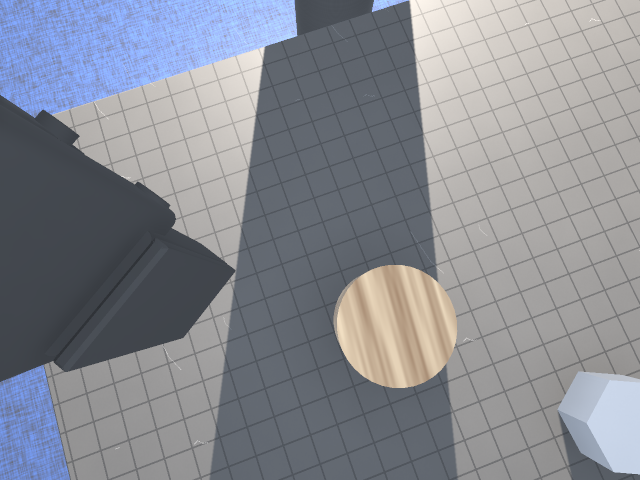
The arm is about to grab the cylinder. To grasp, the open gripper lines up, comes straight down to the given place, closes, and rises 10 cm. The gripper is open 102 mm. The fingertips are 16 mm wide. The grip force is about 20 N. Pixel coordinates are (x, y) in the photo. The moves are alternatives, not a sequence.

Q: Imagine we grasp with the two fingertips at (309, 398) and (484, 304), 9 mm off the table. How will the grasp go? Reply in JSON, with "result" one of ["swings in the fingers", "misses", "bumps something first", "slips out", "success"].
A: {"result": "success"}

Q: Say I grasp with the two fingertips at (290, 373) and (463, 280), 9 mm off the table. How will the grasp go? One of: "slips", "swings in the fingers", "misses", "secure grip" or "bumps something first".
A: secure grip

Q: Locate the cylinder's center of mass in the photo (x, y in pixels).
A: (389, 322)

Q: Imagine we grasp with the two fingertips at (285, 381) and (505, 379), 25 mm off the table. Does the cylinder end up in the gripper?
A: No.

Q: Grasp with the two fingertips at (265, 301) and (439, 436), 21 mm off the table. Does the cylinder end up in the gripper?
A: No.

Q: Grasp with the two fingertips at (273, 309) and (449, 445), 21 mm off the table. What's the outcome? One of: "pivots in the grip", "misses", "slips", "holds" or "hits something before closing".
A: slips

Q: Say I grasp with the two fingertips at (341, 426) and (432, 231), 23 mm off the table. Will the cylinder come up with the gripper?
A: Yes.

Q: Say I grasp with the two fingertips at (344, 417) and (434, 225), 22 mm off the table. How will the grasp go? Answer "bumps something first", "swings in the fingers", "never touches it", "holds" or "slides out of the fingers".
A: holds

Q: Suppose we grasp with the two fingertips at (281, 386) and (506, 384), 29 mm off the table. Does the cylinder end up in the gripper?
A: No

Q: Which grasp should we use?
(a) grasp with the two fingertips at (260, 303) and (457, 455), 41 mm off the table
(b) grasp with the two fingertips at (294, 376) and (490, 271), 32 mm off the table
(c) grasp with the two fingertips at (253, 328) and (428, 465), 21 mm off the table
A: (b)

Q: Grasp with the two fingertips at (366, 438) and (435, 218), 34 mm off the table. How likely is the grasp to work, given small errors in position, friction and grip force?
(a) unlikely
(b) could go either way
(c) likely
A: b
